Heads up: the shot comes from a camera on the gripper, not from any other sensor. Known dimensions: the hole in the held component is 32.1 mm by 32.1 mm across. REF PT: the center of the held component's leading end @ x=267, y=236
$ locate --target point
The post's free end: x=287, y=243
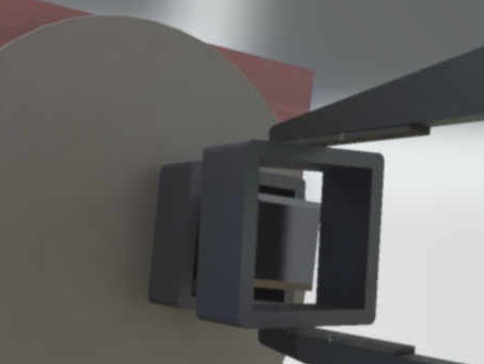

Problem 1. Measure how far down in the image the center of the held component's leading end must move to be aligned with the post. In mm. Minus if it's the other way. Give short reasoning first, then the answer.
Leading end at x=267, y=236, post at x=287, y=243
Gap along the axis ≈ 7.4 mm
Pushed straight on, it lands at x=247, y=235
Its miss has a component of 6.4 px up in the image
Scale that way ≈ 4.02 px/mm
Offset = 6.4 / 4.02 = 1.6 mm
Answer: 1.6
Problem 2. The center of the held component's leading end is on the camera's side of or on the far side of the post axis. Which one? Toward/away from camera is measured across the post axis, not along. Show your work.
Leading end at x=267, y=236, post at x=287, y=243
Gap along the axis ≈ 7.4 mm
Pushed straight on, it lands at x=247, y=235
Its miss has a component of 41.0 px towards the camera
Scale that way ≈ 3.16 px/mm
Offset = 41.0 / 3.16 = 13.0 mm
Answer: Camera's side
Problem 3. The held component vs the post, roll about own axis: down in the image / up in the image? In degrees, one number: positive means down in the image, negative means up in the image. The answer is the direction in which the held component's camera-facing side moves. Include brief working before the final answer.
Across its leading end, its midline runs from x=263, y=318 to x=271, y=152
Matched to the post, that would run from x=259, y=318 to x=275, y=152
So it's rolled about 4° down in the image
Answer: 4
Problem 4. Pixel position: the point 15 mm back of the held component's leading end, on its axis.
x=312, y=237
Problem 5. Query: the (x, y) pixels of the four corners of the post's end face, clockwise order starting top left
x=261, y=200, x=320, y=209, x=312, y=284, x=253, y=278
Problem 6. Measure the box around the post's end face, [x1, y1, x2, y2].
[253, 200, 320, 284]
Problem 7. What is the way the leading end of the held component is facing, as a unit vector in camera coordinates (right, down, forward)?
[-0.43, -0.07, 0.90]
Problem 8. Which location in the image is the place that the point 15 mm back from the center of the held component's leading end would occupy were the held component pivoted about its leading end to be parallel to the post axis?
x=312, y=237
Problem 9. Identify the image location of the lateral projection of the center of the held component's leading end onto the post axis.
x=308, y=244
